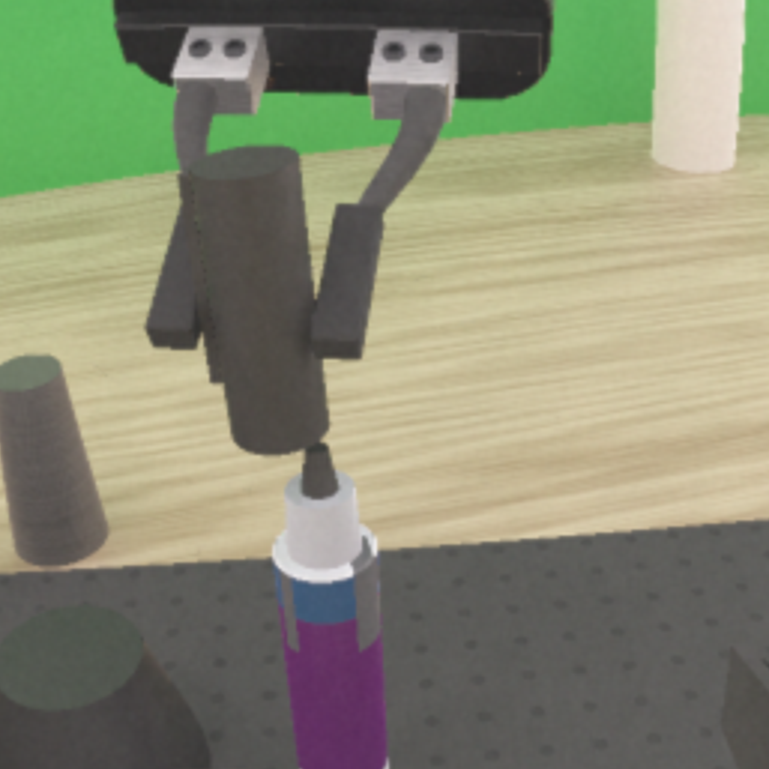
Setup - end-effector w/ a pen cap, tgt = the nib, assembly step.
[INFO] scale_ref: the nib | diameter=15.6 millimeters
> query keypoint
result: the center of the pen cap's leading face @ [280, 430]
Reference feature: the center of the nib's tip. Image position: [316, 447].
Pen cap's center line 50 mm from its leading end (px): [247, 189]
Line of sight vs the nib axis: 57 deg
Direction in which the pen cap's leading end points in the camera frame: [0.06, 0.85, 0.52]
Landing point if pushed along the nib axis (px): [281, 437]
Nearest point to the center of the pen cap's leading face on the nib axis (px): [316, 440]

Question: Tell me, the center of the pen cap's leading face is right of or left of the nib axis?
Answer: Left

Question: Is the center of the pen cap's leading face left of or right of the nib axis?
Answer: Left

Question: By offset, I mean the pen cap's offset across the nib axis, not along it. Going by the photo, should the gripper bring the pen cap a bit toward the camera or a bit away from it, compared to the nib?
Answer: A bit toward the camera, 4.8 mm.

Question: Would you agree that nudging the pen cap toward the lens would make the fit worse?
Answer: No

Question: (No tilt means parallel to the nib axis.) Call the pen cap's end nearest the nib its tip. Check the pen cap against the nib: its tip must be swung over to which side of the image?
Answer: Left

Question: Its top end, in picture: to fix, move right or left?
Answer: right
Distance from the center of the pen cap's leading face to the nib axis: 8.3 mm
